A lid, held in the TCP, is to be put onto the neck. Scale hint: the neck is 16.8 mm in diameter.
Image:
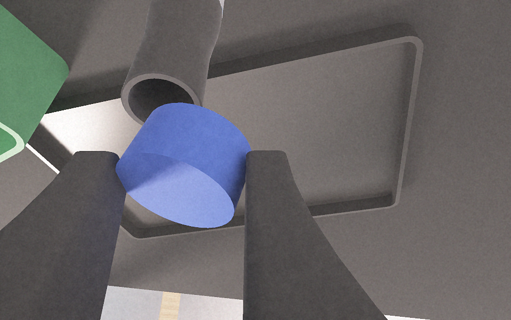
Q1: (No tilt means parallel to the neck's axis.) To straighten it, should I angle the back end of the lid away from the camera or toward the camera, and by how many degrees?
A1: Toward the camera, 6 degrees
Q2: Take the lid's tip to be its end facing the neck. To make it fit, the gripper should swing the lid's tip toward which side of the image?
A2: Left
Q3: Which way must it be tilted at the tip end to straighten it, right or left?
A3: left
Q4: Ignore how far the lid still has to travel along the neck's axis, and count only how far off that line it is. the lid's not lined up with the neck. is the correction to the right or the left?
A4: to the left
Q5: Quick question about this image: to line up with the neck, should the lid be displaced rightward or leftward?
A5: It should be displaced leftward.
